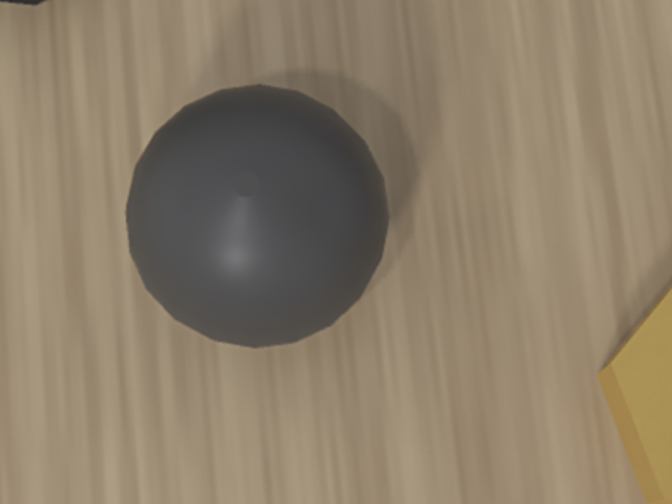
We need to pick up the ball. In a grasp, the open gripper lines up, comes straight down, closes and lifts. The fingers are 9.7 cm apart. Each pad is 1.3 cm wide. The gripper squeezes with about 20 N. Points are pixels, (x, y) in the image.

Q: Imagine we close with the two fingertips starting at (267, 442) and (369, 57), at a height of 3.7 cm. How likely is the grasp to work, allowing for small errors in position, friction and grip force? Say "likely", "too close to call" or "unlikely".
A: too close to call
